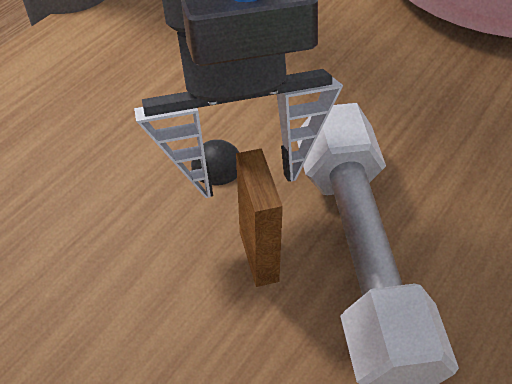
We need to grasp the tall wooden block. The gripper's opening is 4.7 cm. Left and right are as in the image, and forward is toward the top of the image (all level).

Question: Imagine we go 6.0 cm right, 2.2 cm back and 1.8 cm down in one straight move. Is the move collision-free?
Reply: No.
